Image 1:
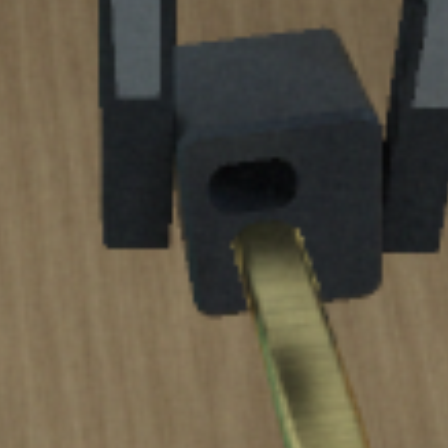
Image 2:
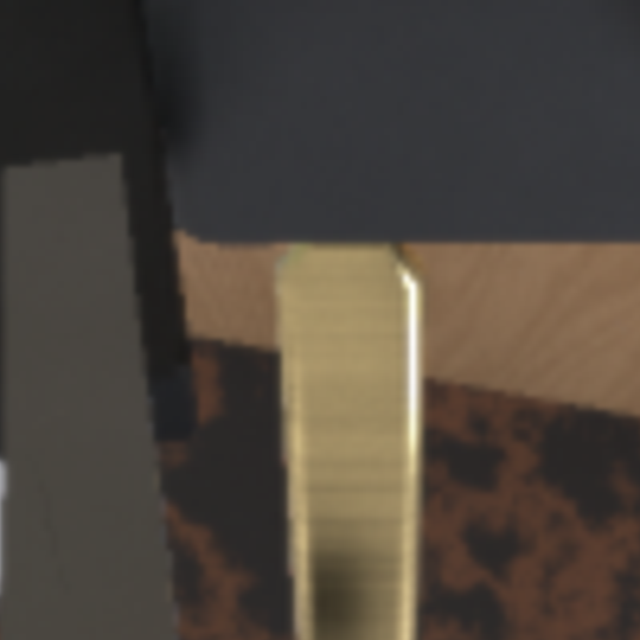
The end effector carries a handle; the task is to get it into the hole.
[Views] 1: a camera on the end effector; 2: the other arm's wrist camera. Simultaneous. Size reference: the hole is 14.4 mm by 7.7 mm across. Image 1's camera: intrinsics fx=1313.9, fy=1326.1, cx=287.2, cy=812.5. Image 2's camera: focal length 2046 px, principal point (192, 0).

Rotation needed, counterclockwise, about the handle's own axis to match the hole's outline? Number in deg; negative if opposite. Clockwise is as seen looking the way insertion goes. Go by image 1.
0
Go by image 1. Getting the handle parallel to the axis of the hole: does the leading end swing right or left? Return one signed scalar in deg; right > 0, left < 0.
0
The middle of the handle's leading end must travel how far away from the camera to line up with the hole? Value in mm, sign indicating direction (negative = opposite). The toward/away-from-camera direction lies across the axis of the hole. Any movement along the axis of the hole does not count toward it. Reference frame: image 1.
-1.6
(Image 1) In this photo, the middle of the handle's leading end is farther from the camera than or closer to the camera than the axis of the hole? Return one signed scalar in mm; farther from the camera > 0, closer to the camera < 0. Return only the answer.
1.6
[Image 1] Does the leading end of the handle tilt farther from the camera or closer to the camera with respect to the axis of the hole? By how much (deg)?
0 degrees
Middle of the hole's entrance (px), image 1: (253, 186)
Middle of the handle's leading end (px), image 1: (263, 229)
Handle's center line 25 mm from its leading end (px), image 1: (286, 309)
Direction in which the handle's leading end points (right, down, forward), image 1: [-0.15, -0.73, 0.66]
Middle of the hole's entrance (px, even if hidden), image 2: (349, 142)
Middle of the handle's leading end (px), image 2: (350, 233)
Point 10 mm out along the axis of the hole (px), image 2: (350, 241)
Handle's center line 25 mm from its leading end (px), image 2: (353, 440)
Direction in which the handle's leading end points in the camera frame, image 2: [-0.06, -0.71, -0.70]
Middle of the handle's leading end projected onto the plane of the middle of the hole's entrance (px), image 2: (349, 123)
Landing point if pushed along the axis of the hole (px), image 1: (254, 197)
